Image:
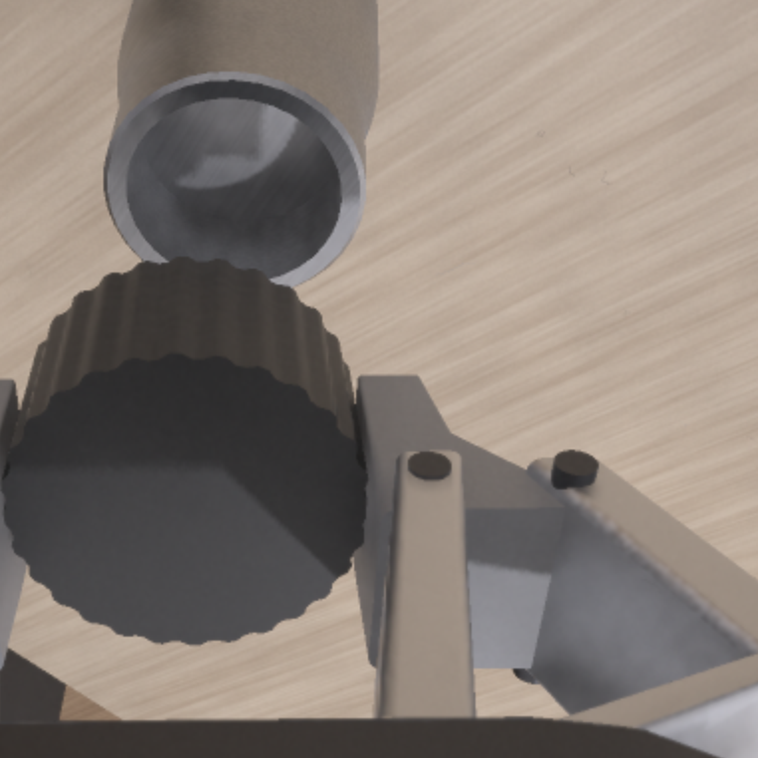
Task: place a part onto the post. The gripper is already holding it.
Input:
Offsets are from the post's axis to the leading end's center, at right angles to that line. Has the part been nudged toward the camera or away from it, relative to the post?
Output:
Away from it

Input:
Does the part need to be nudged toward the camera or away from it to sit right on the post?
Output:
Toward it

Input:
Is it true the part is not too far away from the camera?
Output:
No

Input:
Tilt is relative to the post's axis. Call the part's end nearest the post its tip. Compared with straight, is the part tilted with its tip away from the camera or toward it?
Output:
It's tilted with its tip away from the camera.

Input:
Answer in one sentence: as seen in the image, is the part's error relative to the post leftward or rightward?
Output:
Its error is leftward.

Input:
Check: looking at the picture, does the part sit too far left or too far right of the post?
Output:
Too far left

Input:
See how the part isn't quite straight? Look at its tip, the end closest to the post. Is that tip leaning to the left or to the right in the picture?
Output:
Left
